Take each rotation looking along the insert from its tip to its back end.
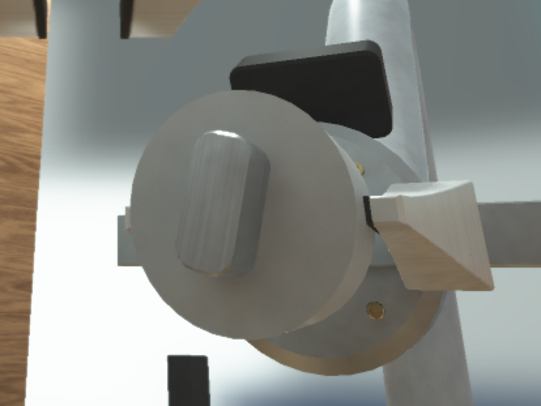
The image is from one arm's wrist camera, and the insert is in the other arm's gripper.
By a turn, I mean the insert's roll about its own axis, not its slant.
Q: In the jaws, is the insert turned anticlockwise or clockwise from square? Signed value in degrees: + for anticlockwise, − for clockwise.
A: -15
